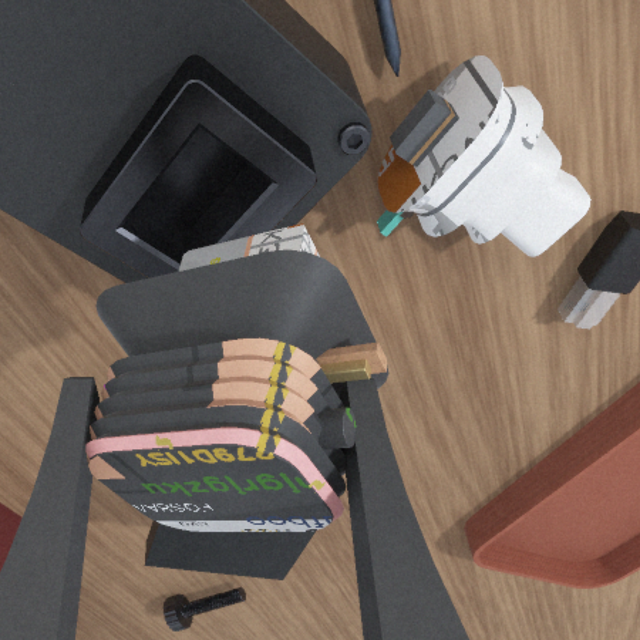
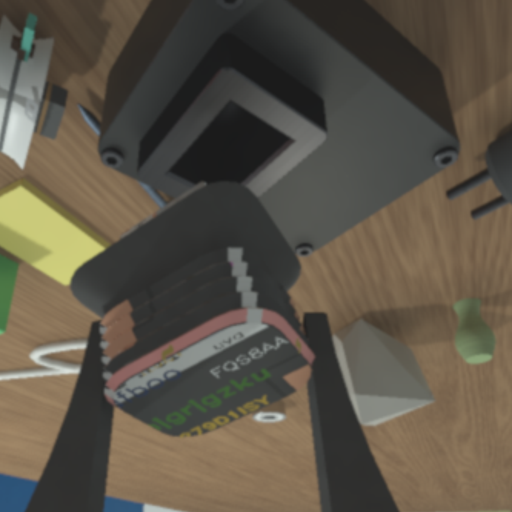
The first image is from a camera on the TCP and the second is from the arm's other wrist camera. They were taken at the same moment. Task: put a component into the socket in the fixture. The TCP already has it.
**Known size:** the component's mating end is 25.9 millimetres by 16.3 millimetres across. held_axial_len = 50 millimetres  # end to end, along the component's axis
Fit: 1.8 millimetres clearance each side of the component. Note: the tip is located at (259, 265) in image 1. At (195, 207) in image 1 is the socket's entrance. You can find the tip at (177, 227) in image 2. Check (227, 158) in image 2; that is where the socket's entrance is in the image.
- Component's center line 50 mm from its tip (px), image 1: (210, 492)
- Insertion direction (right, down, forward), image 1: [-0.02, -0.75, 0.67]
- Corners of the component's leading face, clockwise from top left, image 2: (122, 233), (201, 181), (232, 221), (157, 266)
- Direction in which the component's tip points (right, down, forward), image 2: [-0.19, -0.78, 0.59]
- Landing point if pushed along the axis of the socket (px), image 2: (181, 161)
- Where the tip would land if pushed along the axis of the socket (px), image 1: (253, 204)

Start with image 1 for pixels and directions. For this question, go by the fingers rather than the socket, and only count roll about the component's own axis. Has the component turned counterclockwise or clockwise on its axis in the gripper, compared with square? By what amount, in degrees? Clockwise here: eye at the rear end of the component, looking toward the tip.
Counterclockwise, 28 deg

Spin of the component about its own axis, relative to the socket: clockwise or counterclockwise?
Clockwise

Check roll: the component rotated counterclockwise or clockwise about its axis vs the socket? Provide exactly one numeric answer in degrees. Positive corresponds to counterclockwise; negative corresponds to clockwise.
-25

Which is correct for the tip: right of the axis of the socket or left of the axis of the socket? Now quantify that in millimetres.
Right, 13 mm

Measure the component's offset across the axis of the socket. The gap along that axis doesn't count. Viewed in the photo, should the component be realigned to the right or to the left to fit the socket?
Left

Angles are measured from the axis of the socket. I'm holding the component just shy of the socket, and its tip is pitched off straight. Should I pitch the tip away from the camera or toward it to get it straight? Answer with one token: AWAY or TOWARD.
AWAY

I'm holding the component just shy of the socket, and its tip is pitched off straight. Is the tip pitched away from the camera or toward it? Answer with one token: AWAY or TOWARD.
TOWARD

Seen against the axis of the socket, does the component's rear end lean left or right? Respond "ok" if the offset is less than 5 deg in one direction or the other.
Left

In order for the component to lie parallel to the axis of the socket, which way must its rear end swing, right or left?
Right

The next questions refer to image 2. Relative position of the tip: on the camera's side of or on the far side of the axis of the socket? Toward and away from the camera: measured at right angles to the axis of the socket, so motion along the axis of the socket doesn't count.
Far side

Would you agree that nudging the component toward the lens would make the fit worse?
No
